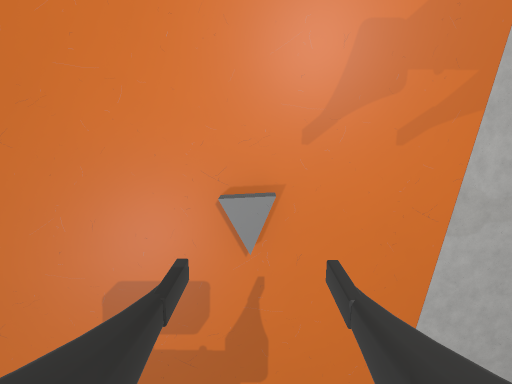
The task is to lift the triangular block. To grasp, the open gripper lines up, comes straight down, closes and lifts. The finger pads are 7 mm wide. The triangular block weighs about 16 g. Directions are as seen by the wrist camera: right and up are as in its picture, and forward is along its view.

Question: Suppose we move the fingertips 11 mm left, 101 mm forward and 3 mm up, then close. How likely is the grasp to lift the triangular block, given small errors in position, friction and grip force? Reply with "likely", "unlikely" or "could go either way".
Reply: unlikely

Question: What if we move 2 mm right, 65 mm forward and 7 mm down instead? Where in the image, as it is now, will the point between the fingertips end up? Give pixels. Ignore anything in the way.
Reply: (260, 252)

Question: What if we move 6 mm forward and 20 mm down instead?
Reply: (256, 310)

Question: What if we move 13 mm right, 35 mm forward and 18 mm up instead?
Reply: (281, 219)

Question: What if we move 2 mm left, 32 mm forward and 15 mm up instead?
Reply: (252, 226)

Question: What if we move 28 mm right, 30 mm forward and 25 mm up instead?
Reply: (310, 208)

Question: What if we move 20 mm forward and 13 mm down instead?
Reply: (257, 285)

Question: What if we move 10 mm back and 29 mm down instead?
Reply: (257, 351)

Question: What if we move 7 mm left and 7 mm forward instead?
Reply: (241, 265)
